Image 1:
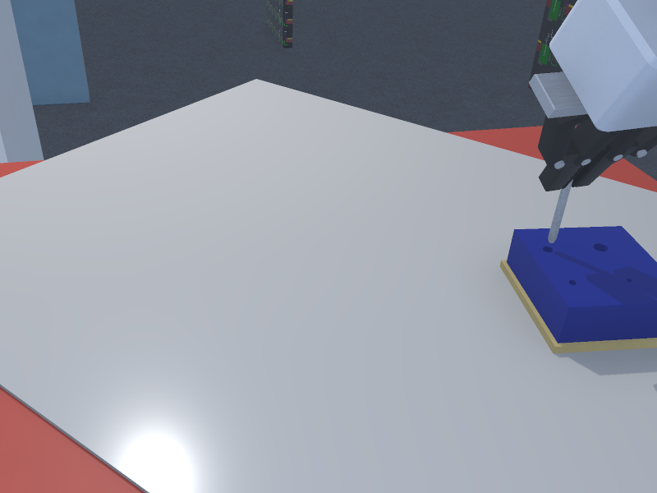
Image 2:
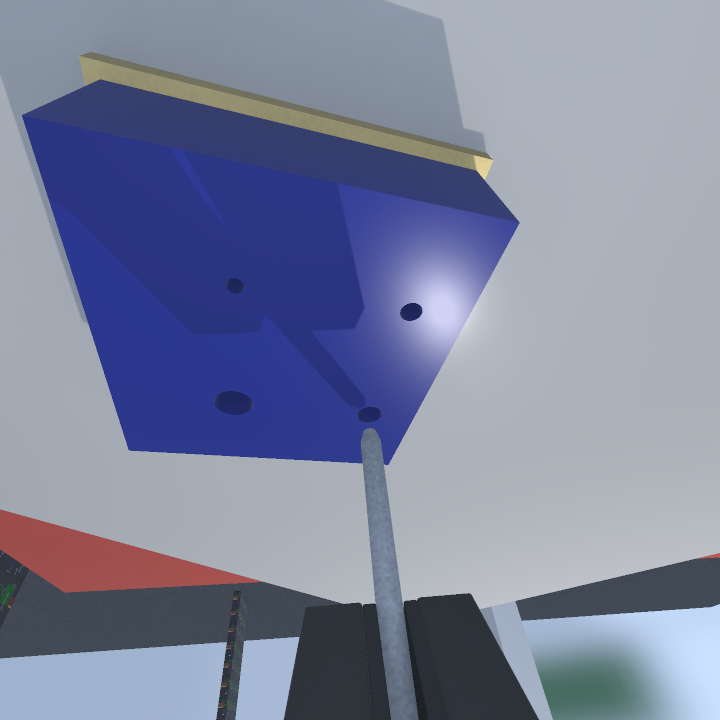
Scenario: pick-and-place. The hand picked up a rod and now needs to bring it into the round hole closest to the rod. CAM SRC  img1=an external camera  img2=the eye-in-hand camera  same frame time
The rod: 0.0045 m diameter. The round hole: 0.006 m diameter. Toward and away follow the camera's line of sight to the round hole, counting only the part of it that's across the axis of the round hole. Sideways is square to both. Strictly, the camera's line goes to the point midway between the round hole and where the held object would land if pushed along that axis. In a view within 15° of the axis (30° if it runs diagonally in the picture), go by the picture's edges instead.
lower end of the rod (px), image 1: (551, 241)
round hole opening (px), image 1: (547, 249)
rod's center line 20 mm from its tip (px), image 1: (559, 210)
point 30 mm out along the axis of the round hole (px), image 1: (560, 202)
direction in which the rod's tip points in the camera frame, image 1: [-0.04, 0.84, 0.55]
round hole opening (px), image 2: (369, 414)
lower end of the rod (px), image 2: (369, 431)
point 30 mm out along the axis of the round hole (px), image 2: (384, 545)
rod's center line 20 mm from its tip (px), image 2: (379, 518)
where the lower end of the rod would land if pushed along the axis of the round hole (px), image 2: (367, 414)
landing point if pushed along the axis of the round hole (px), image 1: (549, 249)
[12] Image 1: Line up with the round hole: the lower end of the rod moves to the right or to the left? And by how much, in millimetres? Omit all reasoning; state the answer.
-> 0.6 mm left
